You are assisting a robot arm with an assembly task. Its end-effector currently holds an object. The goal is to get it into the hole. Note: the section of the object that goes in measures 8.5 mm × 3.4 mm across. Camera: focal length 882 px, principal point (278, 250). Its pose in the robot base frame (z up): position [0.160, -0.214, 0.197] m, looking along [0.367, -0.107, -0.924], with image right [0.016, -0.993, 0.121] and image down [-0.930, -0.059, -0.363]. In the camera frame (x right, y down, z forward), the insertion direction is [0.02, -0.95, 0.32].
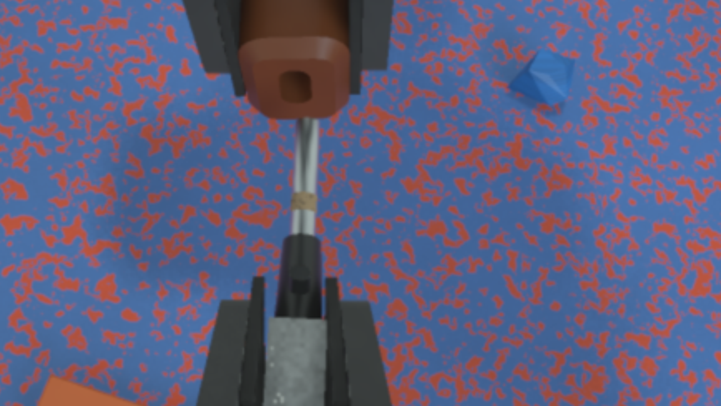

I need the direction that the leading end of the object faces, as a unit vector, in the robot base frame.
[1.00, -0.03, 0.08]

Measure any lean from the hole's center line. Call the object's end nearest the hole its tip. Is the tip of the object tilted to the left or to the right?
The tip is tilted to the right.

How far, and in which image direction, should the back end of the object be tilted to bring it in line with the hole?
2° to the right

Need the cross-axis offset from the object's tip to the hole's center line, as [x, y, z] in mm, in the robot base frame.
[0.1, 1.7, -1.1]

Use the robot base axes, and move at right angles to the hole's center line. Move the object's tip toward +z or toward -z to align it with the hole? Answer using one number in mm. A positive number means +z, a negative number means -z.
-1.1

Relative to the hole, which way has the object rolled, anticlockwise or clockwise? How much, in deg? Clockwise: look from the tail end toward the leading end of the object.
clockwise, 3 degrees

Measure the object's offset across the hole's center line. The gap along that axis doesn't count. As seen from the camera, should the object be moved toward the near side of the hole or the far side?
far

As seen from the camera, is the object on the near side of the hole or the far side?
near

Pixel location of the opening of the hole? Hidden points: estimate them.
(295, 87)

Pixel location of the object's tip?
(307, 129)

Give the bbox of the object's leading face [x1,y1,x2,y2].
[295, 117, 319, 141]

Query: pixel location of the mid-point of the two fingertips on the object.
(294, 342)

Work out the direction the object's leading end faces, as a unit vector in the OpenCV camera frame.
[0.05, -0.95, 0.29]

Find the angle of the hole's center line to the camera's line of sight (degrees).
61 degrees

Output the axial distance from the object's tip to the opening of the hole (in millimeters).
7.2 mm

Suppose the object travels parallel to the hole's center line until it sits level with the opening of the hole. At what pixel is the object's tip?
(308, 84)

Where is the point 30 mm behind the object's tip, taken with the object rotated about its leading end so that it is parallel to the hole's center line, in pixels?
(304, 338)
